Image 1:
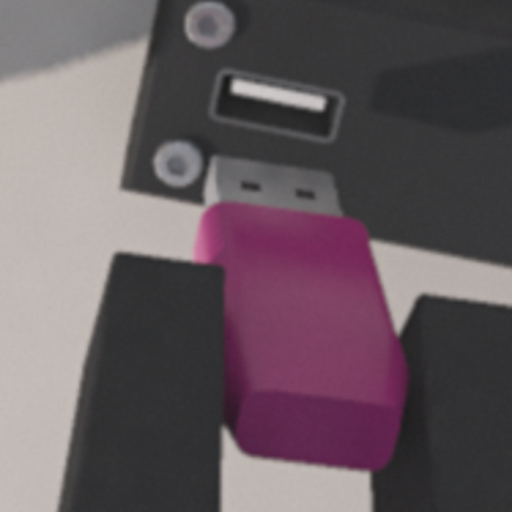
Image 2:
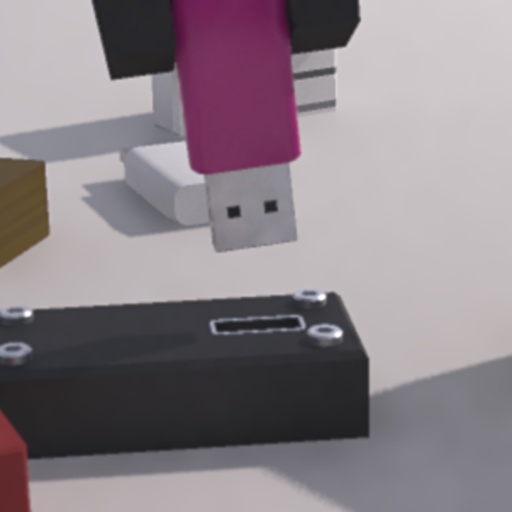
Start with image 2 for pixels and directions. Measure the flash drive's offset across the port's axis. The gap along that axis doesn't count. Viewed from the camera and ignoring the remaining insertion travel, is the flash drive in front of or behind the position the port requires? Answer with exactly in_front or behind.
behind
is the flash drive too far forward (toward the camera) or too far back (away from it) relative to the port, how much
too far back, 3.3 mm
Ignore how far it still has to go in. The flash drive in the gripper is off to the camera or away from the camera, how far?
Away from the camera, 3.3 mm.
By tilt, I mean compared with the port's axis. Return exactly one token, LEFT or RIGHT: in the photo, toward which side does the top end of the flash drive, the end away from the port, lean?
LEFT
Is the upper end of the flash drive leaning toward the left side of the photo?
Yes
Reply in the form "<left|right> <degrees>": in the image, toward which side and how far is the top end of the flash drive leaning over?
left 5
